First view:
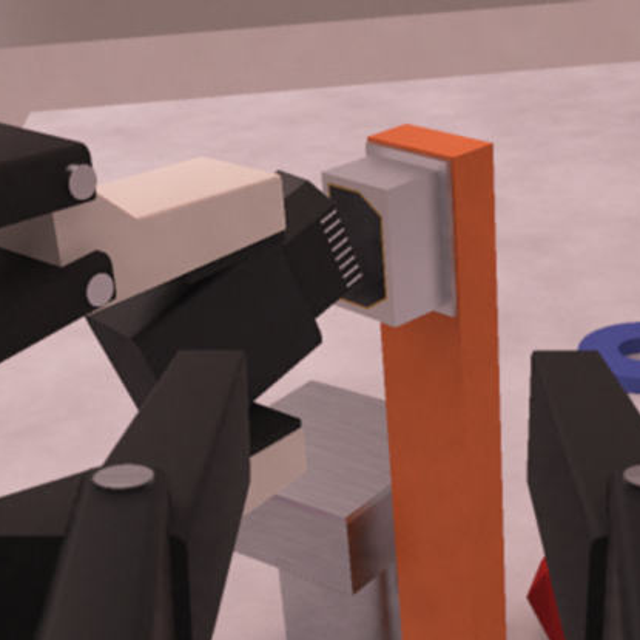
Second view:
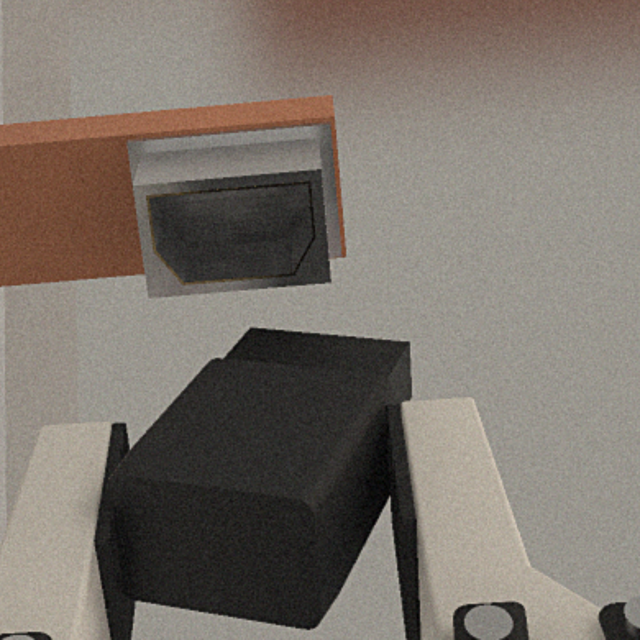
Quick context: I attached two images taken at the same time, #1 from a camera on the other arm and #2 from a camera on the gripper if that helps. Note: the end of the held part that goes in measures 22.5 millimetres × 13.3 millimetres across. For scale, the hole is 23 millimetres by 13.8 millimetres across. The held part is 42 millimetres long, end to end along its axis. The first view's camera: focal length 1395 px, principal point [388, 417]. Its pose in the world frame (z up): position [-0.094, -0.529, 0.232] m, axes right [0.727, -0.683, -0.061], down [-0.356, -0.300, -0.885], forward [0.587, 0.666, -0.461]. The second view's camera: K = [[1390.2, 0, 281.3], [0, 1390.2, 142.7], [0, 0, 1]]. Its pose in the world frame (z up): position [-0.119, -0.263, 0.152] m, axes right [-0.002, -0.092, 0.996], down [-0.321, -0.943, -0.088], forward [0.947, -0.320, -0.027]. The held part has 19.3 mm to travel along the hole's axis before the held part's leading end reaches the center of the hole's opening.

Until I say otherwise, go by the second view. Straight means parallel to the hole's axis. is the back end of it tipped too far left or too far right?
left

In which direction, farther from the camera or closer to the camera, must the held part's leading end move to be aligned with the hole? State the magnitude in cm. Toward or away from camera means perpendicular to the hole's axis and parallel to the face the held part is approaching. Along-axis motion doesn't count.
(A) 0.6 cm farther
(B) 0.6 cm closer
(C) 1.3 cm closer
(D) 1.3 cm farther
C

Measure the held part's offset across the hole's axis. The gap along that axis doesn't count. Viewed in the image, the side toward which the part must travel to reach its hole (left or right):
Left

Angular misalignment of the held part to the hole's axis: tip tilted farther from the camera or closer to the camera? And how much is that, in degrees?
1° farther
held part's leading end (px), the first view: [325, 231]
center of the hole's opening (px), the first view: [358, 249]
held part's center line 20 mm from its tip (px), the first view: [240, 300]
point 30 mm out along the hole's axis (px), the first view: [234, 298]
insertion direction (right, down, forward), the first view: [0.72, -0.36, 0.59]
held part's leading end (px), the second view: [331, 378]
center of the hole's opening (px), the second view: [233, 234]
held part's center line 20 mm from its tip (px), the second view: [281, 451]
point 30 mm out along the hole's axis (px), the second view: [226, 329]
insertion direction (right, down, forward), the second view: [0.00, -0.33, 0.94]
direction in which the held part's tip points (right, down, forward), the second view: [0.34, -0.29, 0.89]
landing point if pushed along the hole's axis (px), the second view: [326, 314]
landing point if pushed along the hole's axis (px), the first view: [406, 201]
